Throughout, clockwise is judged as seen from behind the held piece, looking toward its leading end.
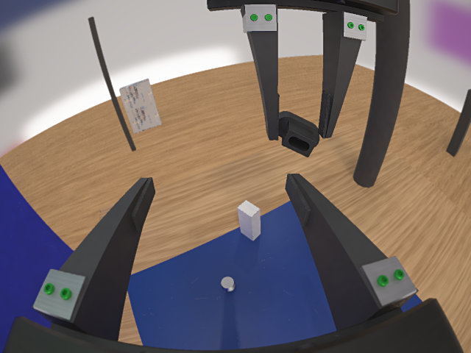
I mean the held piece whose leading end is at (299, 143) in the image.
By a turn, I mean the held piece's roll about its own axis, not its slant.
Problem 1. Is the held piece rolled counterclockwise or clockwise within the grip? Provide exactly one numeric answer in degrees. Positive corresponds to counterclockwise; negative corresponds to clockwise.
24

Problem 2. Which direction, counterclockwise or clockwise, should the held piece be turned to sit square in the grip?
Clockwise
